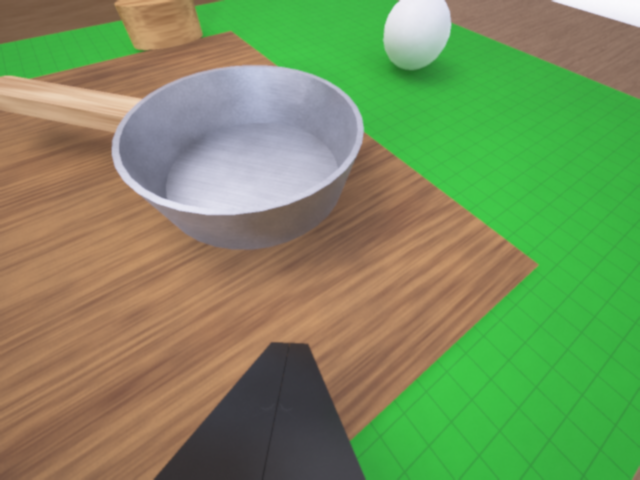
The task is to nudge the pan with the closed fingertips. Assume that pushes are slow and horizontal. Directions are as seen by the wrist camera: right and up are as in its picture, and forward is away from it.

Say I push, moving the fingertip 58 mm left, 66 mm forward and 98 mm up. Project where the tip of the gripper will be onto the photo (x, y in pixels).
[205, 143]

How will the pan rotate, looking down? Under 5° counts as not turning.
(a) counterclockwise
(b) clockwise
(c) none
b

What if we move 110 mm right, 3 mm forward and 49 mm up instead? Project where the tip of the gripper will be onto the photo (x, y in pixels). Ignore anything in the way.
[580, 216]

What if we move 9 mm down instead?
[290, 373]

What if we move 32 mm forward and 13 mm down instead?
[297, 350]

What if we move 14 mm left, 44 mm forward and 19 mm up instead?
[271, 280]

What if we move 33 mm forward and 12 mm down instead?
[297, 347]

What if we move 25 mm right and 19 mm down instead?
[358, 400]

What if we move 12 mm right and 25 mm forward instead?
[321, 326]
